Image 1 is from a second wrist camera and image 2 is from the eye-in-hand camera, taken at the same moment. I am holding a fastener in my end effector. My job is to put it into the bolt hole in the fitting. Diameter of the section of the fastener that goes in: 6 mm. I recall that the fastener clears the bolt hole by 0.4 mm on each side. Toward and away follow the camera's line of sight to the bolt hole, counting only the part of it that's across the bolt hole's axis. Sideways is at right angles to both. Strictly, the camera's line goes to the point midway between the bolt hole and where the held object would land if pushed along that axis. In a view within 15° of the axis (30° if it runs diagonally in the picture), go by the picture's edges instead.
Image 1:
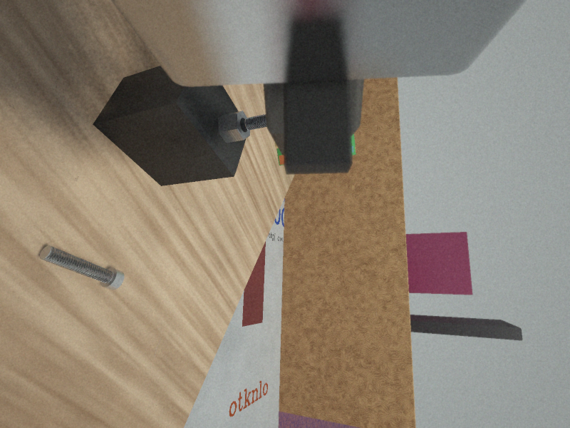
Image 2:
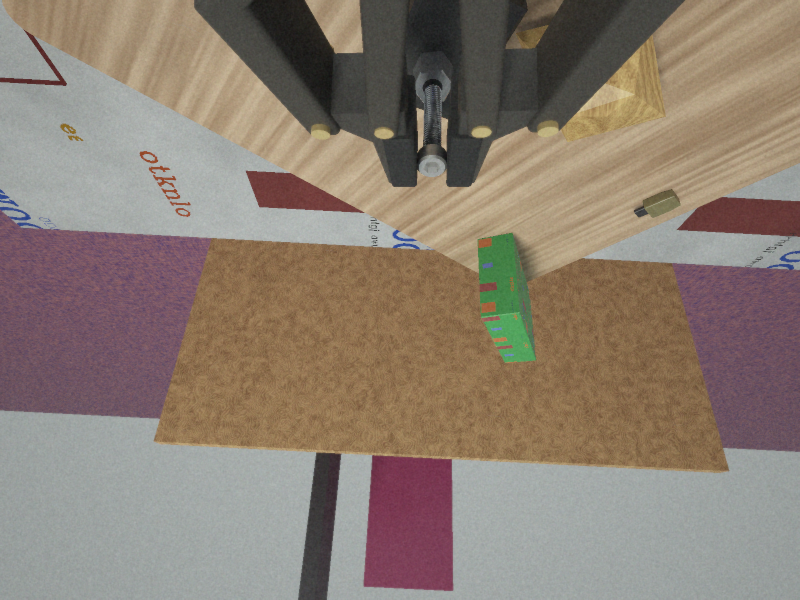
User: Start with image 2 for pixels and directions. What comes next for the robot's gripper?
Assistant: It's lined up and straight, so push it straight in.

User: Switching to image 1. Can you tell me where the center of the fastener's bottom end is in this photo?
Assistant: (247, 124)

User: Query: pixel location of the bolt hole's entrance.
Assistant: (243, 125)

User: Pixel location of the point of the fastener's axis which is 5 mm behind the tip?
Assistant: (256, 122)

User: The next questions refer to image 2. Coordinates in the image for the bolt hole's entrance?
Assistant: (432, 87)

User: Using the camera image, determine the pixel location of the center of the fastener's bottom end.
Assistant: (432, 91)

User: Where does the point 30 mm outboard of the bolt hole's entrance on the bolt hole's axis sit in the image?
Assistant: (431, 151)

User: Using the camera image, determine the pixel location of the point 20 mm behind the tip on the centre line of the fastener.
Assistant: (432, 133)

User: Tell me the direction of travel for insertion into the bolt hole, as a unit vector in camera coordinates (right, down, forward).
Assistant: [0.04, -0.89, 0.46]

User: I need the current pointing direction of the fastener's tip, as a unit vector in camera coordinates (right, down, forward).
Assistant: [0.04, -0.89, 0.46]

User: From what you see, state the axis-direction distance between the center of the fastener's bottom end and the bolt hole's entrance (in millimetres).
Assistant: 2.0

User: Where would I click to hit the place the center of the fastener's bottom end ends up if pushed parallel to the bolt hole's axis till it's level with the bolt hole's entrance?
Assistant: (432, 88)

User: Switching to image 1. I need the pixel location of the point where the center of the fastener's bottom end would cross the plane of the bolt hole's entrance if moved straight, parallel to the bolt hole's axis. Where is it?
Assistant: (244, 124)
